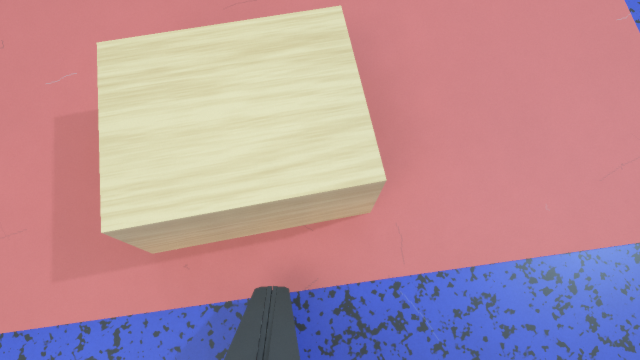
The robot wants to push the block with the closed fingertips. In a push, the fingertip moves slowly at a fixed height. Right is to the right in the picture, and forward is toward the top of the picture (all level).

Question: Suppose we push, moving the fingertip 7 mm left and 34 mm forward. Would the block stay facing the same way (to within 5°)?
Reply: Yes.
